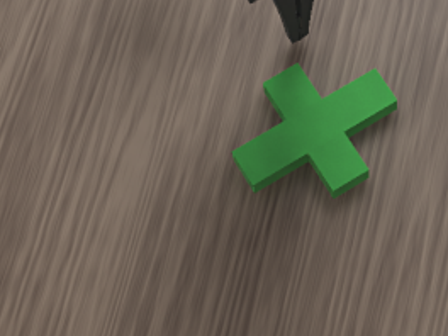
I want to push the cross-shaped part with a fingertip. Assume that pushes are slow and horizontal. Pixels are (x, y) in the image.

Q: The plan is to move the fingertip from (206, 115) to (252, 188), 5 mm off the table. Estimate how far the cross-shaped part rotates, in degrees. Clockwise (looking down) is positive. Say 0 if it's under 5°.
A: -24
